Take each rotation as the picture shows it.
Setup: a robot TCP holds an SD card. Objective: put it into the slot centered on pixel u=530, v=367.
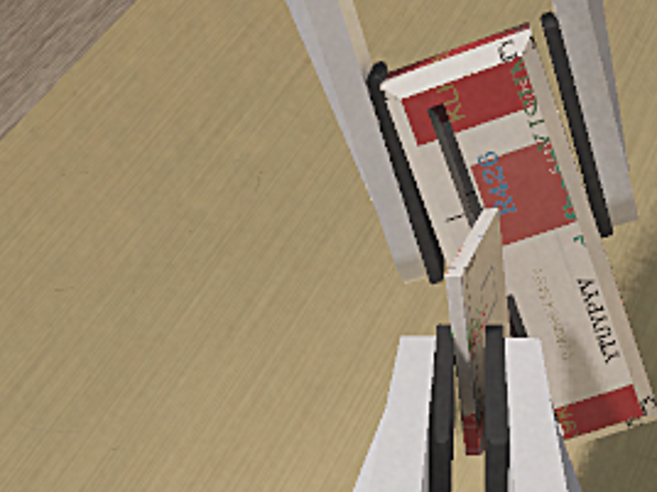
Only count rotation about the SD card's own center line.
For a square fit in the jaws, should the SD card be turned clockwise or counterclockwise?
clockwise
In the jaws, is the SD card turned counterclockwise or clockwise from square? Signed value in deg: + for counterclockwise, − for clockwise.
+6.6
